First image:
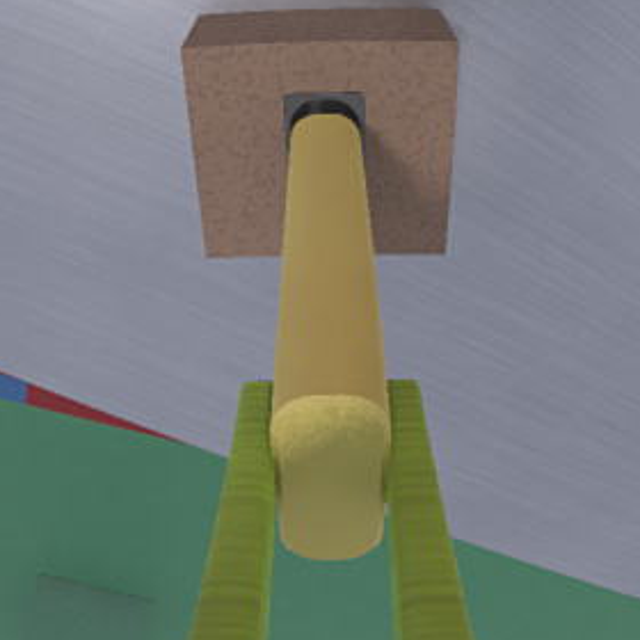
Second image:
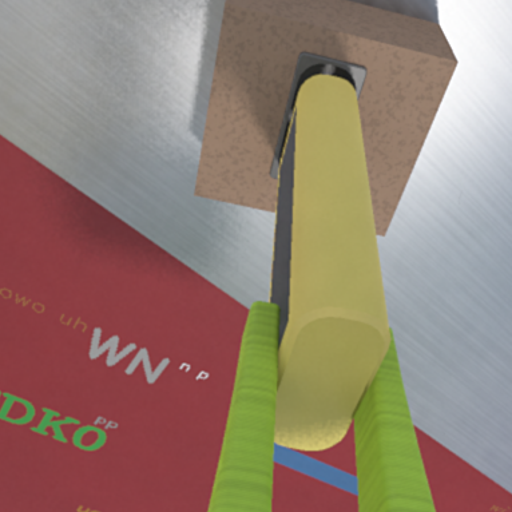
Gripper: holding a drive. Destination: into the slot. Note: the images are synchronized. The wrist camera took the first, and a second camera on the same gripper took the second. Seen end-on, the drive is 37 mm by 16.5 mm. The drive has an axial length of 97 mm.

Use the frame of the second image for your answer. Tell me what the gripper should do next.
It's lined up and straight, so guide it straight in.
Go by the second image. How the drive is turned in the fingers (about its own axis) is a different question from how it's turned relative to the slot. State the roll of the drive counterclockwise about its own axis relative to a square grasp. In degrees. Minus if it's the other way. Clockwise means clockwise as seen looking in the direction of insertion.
0
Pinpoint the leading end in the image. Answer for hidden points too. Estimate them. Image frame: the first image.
[326, 181]
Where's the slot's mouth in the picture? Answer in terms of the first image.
[326, 168]
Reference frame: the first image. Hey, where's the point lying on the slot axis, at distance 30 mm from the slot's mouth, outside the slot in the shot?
[327, 227]
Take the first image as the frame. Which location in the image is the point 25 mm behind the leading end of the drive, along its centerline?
[327, 233]
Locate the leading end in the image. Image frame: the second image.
[315, 136]
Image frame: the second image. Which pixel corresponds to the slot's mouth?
[315, 127]
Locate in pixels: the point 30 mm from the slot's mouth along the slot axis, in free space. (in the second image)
[316, 177]
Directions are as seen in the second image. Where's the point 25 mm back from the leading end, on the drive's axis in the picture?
[316, 180]
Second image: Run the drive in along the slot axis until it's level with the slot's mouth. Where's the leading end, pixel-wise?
[315, 126]
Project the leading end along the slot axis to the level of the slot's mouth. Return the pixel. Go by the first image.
[326, 169]
